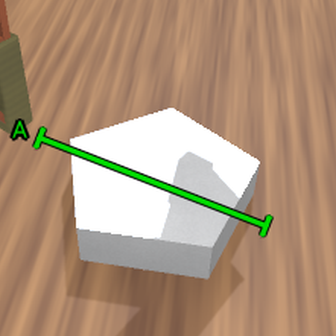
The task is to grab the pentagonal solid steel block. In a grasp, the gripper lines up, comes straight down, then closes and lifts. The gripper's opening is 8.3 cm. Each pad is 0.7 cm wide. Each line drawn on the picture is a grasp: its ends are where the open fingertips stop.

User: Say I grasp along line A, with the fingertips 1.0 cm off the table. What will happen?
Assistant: It's held firmly, and lifts cleanly.
